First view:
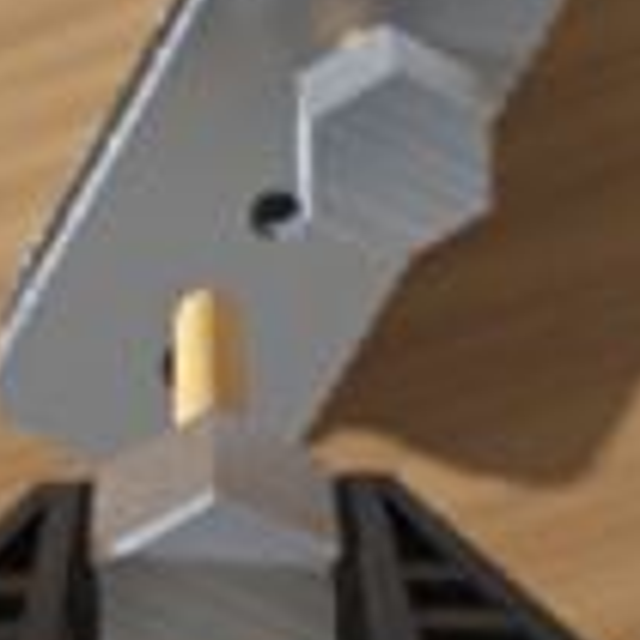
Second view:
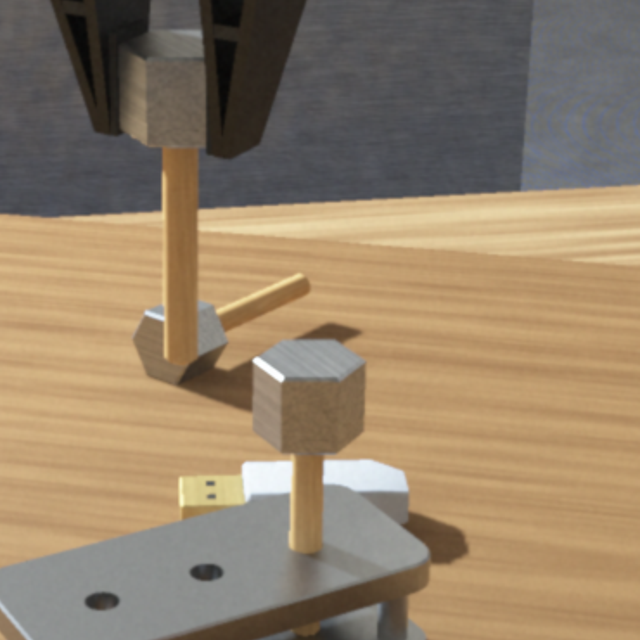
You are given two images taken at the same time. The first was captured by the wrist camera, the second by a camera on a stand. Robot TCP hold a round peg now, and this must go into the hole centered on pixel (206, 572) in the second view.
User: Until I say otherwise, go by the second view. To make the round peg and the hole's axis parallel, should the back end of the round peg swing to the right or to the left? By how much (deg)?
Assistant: 0.3 degrees left

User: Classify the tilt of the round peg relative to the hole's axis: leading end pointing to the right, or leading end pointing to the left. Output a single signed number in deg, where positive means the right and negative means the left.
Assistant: -0.3

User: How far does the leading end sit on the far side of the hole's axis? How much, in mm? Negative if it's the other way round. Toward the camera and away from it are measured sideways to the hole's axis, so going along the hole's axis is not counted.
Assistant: 6.4

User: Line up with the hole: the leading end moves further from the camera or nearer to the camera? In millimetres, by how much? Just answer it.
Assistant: 6.4 mm nearer

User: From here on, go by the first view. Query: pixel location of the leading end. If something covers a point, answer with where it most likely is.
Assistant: [209, 316]

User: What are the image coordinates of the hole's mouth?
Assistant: [276, 216]

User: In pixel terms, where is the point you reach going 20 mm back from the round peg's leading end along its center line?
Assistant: [212, 419]

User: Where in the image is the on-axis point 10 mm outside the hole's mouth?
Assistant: [280, 251]

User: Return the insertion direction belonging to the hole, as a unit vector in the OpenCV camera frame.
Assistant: [-0.02, -0.27, 0.96]

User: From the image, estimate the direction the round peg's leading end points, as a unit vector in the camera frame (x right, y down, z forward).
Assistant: [-0.02, -0.27, 0.96]

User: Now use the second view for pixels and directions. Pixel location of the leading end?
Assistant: [181, 359]

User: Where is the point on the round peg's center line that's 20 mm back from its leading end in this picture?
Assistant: [180, 236]

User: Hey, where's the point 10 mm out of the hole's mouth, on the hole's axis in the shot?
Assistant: [206, 516]

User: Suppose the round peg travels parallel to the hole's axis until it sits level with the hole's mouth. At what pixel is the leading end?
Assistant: [183, 552]

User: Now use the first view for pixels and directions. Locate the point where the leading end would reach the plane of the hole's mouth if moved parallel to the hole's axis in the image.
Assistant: [208, 184]
